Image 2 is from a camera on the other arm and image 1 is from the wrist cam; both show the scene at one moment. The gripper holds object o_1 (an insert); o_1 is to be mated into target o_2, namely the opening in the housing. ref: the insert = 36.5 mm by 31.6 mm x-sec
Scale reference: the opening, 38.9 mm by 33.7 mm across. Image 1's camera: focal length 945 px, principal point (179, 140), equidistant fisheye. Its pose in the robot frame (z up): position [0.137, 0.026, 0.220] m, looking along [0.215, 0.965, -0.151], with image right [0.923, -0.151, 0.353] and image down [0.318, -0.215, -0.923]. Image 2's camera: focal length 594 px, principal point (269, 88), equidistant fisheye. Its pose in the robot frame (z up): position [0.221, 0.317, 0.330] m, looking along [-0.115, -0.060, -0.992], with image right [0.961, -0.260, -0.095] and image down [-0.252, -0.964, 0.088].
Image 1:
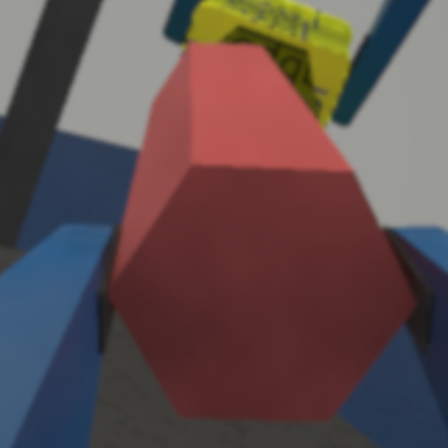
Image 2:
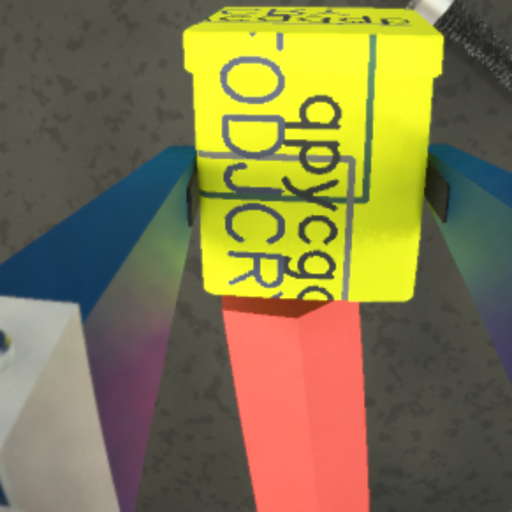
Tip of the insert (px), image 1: (222, 104)
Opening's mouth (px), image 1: (252, 94)
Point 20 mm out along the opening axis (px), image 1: (245, 112)
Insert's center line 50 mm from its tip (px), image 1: (231, 143)
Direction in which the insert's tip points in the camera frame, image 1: [0.01, -0.20, 0.98]
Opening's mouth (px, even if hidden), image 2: (311, 253)
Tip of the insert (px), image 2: (285, 284)
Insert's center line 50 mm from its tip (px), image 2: (303, 438)
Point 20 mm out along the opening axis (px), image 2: (309, 322)
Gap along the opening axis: 10.5 mm
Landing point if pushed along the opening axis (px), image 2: (285, 246)
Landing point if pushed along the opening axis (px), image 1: (227, 95)
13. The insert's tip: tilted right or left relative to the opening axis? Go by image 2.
Left
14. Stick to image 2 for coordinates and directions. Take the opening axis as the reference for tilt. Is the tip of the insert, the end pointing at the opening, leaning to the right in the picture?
No
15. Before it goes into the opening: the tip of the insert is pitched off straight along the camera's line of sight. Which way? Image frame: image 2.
Away from the lens
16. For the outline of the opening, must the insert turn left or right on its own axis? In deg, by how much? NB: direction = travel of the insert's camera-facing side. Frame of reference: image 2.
Right, 17°
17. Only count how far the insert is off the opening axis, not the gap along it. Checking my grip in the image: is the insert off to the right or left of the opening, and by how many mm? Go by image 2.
Left, 6.1 mm
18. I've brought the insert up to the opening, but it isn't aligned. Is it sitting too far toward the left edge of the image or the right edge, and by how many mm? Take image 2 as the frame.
The left edge, 6.1 mm
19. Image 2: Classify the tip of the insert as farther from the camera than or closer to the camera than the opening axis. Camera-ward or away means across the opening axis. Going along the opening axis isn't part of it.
Farther
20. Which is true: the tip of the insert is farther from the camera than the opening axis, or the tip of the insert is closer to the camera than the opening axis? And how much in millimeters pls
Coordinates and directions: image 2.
Farther, 3.1 mm
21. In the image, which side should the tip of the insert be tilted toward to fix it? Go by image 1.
Right
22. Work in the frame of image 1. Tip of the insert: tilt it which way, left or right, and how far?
9° to the right
